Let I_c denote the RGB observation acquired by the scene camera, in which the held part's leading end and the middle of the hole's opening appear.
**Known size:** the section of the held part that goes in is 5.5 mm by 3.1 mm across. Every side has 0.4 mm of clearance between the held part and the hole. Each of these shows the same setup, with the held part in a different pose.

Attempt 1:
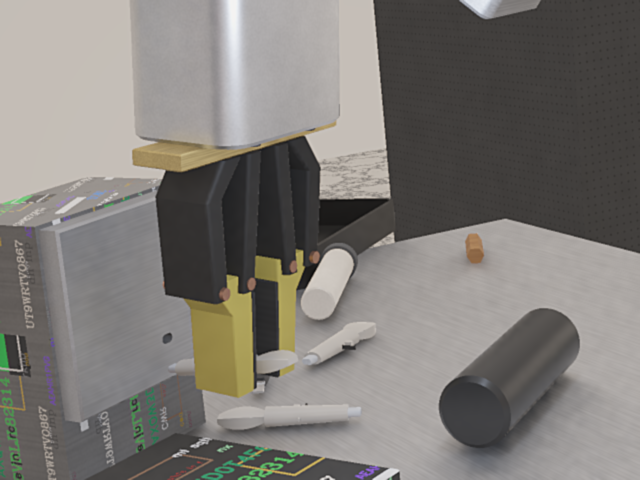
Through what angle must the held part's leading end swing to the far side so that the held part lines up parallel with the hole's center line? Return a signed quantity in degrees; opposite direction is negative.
-3
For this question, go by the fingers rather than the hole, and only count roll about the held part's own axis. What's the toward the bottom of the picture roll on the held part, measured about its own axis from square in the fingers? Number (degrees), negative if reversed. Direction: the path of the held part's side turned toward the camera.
0
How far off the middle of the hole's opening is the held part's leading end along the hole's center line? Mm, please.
3.0 mm

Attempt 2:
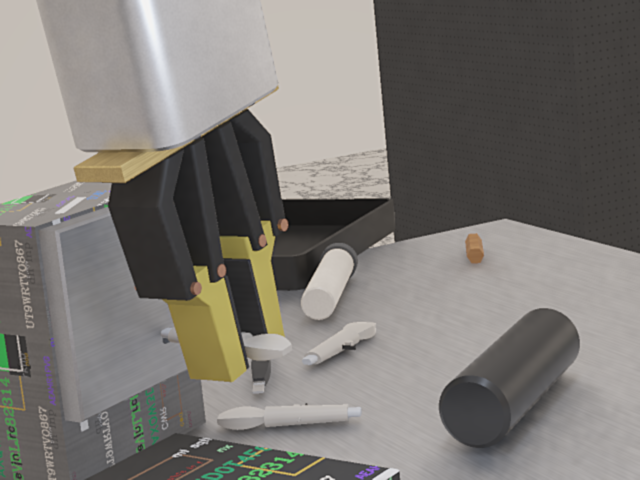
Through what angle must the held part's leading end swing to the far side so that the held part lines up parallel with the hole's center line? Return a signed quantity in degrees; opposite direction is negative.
0
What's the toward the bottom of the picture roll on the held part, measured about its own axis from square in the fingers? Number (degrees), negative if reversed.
-4
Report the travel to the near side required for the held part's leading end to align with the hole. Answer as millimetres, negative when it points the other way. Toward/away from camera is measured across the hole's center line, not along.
-3.0
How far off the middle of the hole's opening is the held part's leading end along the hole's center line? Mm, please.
0.8 mm

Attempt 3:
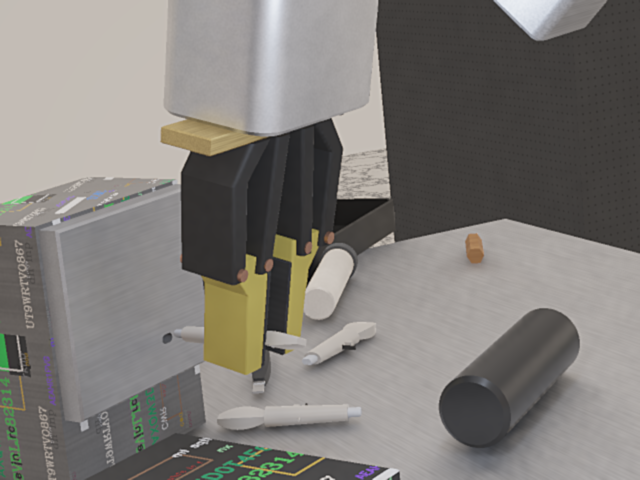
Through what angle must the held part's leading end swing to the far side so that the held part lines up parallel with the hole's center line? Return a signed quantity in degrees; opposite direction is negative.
-1
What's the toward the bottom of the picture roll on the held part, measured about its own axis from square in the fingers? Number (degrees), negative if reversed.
-25
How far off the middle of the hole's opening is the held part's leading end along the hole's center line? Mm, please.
4.8 mm

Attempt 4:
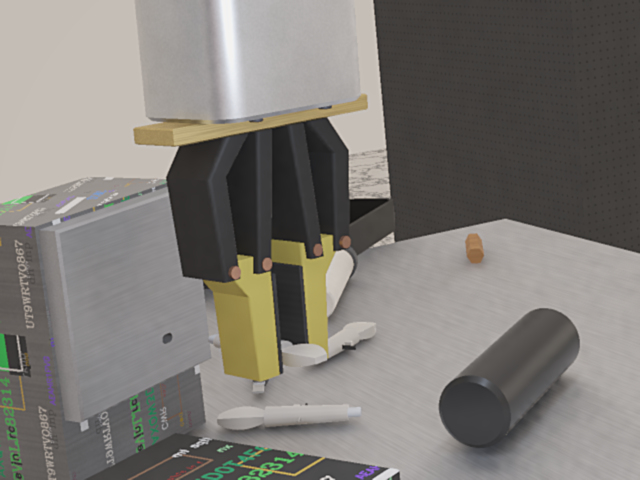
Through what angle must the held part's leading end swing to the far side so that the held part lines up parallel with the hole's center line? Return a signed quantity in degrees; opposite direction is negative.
-10
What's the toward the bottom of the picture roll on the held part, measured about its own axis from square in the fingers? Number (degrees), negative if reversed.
0
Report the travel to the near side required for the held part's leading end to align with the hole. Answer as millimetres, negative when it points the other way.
+4.7
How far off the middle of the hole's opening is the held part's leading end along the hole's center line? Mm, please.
18.4 mm

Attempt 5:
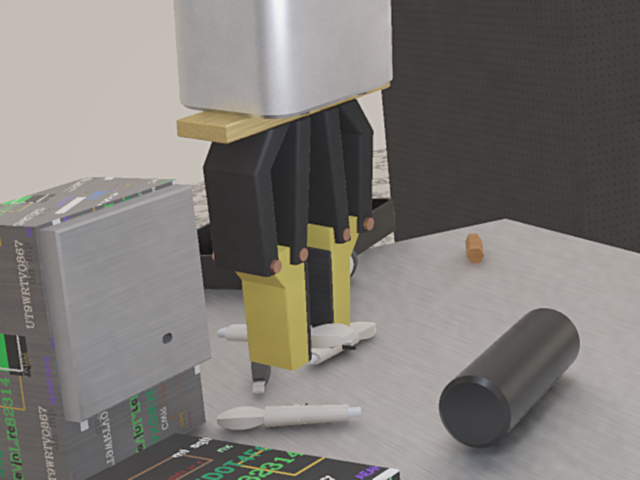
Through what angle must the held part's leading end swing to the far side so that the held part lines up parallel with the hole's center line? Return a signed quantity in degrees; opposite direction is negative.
-1
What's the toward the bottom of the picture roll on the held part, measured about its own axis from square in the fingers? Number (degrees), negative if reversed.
0
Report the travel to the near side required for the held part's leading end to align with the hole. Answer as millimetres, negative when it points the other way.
-3.6
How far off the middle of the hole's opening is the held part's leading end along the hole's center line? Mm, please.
28.3 mm

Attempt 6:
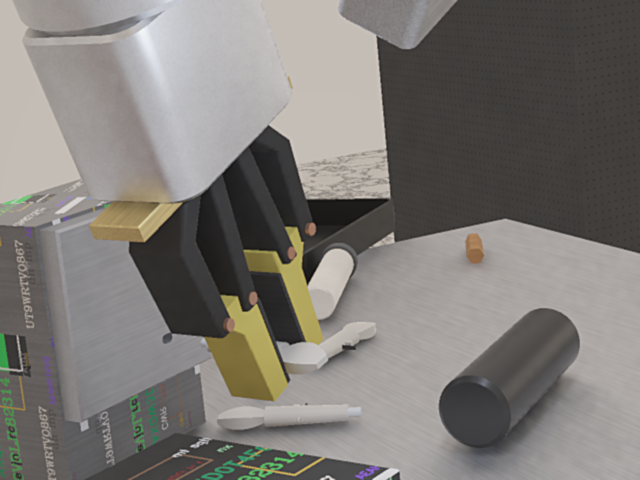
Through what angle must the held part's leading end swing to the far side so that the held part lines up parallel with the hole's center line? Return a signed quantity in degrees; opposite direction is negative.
-6
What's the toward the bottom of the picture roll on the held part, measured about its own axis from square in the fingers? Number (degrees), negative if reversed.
-5
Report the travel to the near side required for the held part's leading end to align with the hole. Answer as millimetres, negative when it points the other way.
-4.0
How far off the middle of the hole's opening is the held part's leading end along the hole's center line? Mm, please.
21.3 mm

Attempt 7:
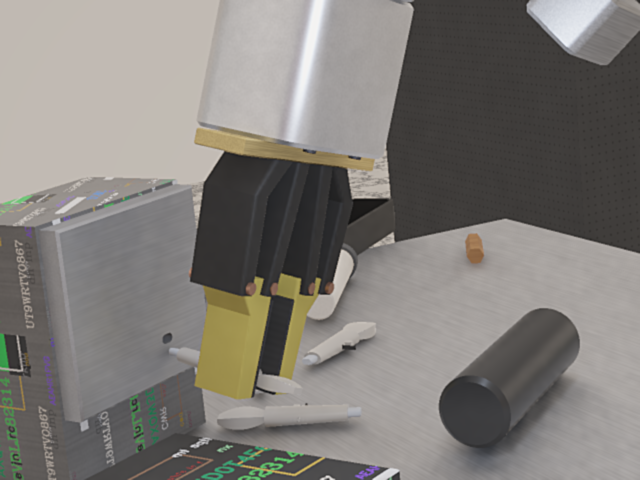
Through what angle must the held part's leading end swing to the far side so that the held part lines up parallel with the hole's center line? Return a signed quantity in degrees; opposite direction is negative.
+5
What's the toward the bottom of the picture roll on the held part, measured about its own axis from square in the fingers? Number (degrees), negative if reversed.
-6
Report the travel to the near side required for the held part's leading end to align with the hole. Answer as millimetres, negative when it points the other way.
+3.3
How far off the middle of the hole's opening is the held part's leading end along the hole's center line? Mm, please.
0.5 mm

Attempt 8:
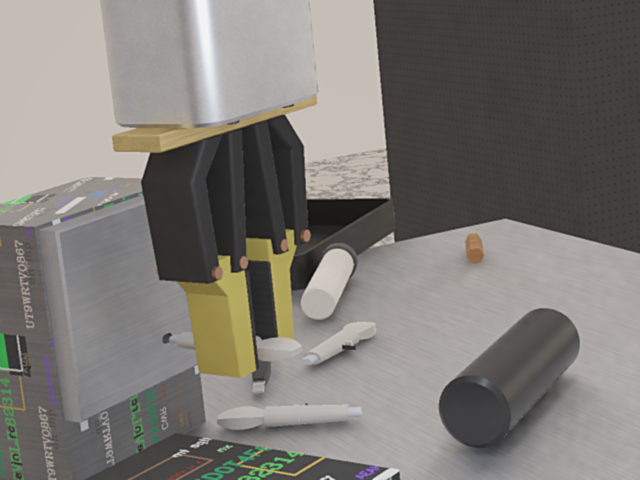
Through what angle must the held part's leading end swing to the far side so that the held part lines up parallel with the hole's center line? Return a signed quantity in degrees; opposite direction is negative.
0
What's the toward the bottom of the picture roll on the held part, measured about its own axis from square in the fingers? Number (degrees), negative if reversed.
0
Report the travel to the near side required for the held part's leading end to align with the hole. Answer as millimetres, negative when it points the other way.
0.0
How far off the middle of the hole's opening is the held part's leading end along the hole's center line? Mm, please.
2.8 mm
